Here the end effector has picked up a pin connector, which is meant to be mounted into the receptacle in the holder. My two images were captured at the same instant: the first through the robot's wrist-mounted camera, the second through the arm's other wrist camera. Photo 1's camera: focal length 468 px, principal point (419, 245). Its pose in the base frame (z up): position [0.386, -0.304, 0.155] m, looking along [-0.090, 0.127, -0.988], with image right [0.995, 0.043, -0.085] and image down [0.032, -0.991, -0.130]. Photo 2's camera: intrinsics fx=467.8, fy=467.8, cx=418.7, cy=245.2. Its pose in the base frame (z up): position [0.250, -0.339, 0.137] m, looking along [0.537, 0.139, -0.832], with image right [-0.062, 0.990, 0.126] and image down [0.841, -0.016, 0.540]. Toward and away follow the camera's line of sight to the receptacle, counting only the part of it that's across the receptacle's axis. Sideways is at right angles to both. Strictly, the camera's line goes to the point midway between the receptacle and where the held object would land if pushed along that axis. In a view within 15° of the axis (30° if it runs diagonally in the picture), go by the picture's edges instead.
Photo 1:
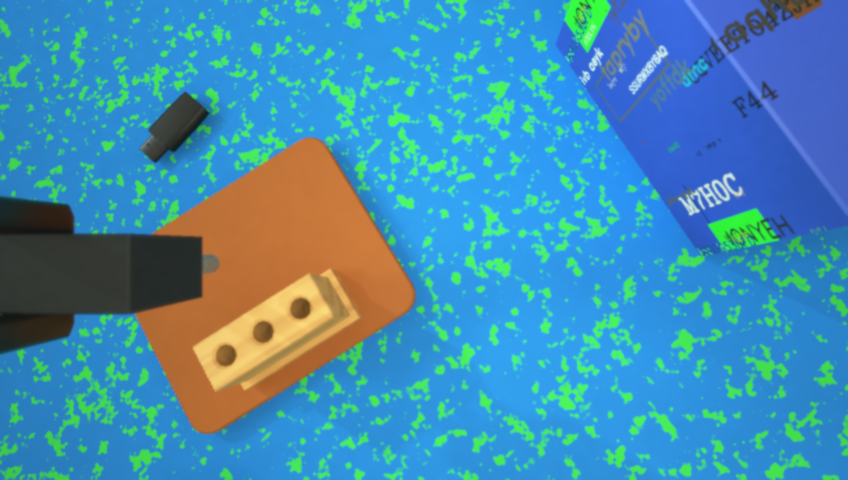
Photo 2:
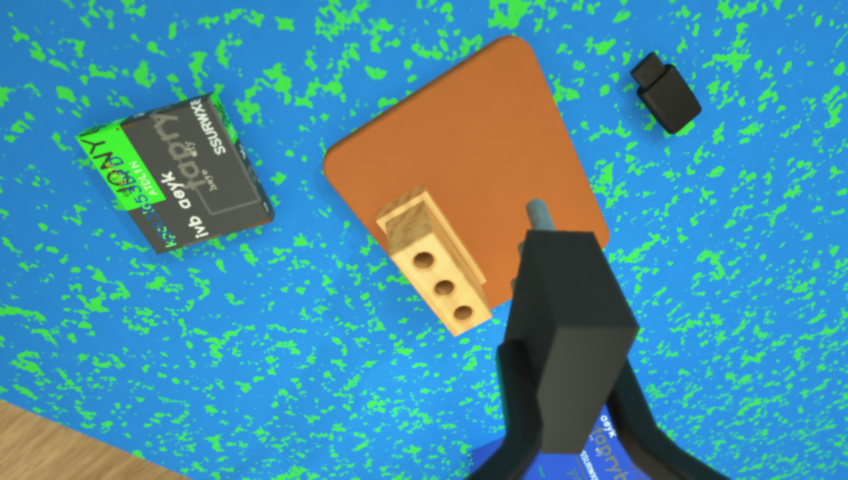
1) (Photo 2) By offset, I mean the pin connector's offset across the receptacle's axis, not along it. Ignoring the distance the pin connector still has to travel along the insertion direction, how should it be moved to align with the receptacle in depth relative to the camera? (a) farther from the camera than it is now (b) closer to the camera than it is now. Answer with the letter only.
a
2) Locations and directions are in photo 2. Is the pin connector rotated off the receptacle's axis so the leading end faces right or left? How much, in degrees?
Right, 8.8°
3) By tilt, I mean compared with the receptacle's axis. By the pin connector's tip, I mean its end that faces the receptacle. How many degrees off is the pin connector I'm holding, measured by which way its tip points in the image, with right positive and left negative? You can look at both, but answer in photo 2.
8.8°
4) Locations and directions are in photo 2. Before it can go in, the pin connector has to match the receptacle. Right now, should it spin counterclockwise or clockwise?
counterclockwise
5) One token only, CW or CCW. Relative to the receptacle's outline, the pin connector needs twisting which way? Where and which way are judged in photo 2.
CCW
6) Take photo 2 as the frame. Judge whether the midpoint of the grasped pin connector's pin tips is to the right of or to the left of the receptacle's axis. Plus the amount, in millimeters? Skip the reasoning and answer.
Right, 25 mm
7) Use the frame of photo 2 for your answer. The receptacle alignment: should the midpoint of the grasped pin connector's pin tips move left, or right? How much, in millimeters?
Left, 25 mm
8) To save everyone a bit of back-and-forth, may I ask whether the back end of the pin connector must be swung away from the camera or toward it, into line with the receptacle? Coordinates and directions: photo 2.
Toward
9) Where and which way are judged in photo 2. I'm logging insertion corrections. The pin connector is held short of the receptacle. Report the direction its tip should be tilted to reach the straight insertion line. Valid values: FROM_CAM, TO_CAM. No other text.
FROM_CAM
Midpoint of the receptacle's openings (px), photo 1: (262, 332)
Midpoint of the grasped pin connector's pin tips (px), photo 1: (163, 263)
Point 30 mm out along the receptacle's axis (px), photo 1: (201, 339)
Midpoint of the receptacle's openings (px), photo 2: (444, 289)
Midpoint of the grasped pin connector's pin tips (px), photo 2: (526, 247)
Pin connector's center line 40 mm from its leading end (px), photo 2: (565, 382)
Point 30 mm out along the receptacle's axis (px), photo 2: (466, 367)
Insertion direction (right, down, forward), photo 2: [-0.13, -0.54, 0.83]
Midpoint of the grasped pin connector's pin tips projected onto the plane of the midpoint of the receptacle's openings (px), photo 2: (512, 223)
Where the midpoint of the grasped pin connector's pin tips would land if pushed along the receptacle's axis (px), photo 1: (190, 267)
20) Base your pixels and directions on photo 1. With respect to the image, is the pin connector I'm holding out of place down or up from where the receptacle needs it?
up
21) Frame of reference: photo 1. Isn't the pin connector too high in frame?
Yes
